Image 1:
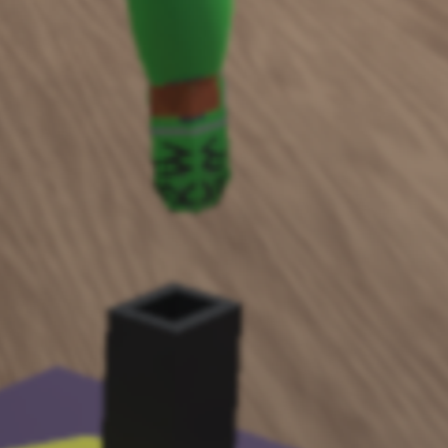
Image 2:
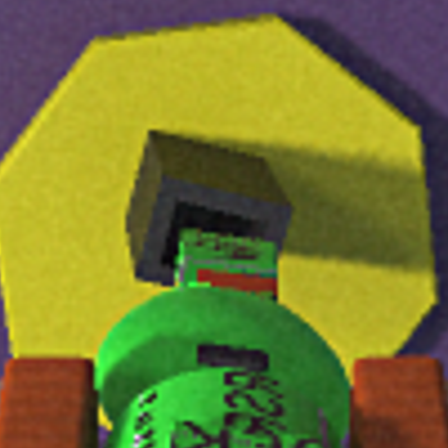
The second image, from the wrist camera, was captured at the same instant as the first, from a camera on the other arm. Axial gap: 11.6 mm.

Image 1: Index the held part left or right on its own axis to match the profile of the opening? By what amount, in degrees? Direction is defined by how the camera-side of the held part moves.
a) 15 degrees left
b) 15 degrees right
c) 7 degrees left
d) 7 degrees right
c
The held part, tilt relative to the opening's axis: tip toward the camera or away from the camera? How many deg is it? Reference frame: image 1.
toward, 7 degrees
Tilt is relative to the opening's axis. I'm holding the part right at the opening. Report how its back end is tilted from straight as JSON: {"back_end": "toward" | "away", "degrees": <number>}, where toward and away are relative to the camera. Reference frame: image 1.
{"back_end": "away", "degrees": 7}
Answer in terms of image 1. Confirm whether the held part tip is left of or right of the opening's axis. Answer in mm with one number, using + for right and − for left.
2
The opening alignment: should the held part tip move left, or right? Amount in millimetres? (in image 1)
left, 2 mm
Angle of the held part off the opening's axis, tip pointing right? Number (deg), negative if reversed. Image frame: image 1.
6
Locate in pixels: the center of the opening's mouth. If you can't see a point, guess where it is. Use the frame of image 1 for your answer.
(175, 306)
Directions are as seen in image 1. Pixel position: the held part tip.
(194, 208)
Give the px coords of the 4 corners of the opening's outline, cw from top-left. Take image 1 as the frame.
(129, 308), (176, 289), (220, 303), (174, 323)
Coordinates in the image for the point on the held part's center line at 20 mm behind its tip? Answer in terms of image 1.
(182, 29)
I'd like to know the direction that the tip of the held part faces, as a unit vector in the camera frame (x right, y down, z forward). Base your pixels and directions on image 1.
[0.06, 1.00, 0.03]
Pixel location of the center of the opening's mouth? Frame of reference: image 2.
(213, 243)
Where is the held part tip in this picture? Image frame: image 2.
(223, 253)
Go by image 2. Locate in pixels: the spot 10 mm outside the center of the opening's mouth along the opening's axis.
(222, 268)
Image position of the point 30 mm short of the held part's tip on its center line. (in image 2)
(223, 406)
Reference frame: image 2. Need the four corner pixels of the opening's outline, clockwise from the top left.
(176, 199), (268, 222), (250, 287), (159, 265)
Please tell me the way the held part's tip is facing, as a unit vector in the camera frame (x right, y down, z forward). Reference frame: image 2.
[0.00, -0.45, 0.89]
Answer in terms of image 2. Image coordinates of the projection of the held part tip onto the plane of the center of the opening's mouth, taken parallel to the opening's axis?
(213, 225)
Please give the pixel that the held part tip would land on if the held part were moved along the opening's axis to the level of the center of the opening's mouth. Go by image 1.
(189, 308)
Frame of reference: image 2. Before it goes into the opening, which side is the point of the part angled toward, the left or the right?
It's angled toward the right.
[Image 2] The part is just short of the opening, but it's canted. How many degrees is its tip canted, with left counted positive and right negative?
-5°
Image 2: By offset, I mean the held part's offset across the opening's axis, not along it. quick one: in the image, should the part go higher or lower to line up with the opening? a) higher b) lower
b
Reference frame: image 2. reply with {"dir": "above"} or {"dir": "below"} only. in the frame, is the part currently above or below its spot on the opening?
{"dir": "above"}
